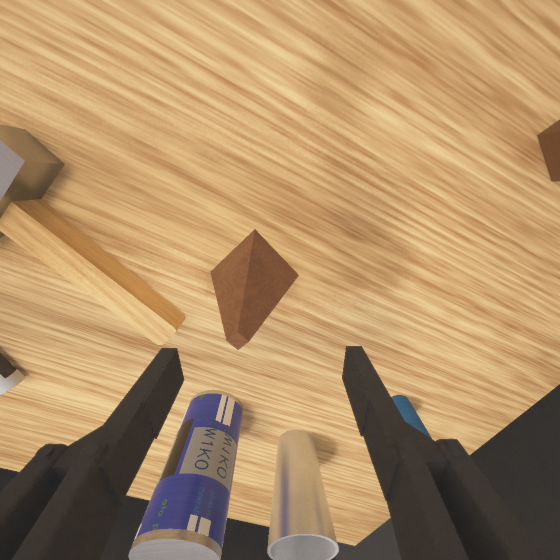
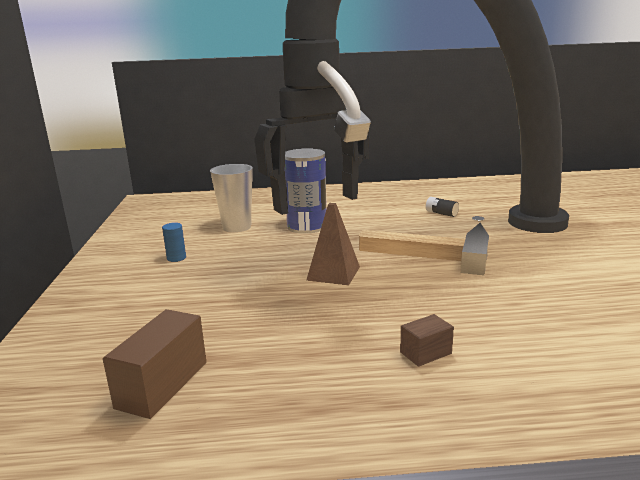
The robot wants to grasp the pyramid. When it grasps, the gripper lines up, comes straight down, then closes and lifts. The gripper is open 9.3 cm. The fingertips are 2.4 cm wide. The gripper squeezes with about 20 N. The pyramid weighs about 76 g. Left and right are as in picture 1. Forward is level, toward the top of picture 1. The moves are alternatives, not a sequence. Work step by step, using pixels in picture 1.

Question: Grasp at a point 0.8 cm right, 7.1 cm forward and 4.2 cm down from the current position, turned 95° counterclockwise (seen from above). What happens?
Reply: Open fingertips: [267, 137] and [283, 292]
Their height above the table: 5.3 cm
Way in: a finger hits the pyramid at [266, 318].
Answer: A finger hits the pyramid on the way in.

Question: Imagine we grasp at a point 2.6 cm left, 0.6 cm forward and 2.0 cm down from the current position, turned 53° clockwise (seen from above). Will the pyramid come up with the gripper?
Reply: Open fingertips: [168, 281] and [268, 377]
Their height above the table: 7.5 cm
Way in: clear.
The fingers overlap it by 1.4 cm from their tips.
Width at the pads: 1.9 cm
Once gripped, the pads press on it about 15° from head-on.
Weight: about 76 g
Center of mass: [251, 286], 0.8 cm horizontally from the middle of where it's gripped
The pads can hold that.
Answer: Yes.

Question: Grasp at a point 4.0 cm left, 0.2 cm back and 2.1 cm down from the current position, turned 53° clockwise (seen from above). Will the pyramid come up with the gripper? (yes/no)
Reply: Open fingertips: [148, 293] and [250, 384]
Their height above the table: 7.4 cm
Way in: clear.
Between the pads: nothing. They close 1.1 cm to the side of it.
Answer: no
